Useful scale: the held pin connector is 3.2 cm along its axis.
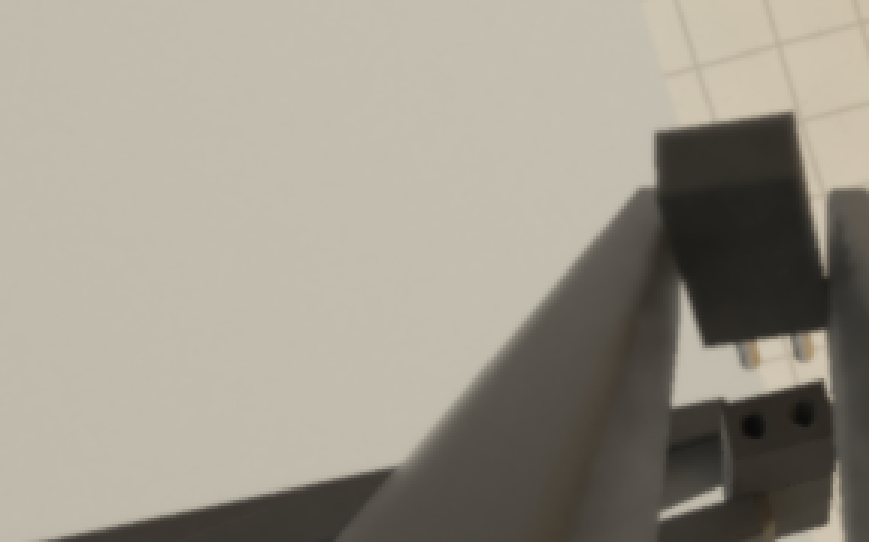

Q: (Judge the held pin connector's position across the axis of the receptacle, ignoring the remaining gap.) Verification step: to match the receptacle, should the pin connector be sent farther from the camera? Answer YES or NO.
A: NO
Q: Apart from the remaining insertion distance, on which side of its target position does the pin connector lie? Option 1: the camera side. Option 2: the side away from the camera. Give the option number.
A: 2
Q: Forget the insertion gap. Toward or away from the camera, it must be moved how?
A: Toward the camera
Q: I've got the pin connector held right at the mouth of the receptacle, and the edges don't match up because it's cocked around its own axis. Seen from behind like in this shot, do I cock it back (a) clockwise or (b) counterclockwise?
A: b
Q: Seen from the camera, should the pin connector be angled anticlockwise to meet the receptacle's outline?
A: Yes
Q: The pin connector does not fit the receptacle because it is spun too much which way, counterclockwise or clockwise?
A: clockwise
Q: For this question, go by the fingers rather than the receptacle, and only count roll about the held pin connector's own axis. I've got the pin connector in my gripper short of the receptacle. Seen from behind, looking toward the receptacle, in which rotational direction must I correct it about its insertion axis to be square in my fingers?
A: Clockwise
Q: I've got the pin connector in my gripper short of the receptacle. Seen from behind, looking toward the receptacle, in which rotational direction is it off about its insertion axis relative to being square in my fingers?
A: Counter-clockwise
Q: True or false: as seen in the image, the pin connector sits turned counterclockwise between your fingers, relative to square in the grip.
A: True
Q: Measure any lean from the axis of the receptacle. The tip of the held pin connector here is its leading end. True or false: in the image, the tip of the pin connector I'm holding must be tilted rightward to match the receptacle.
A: False
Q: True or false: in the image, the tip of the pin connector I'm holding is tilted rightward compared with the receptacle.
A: True
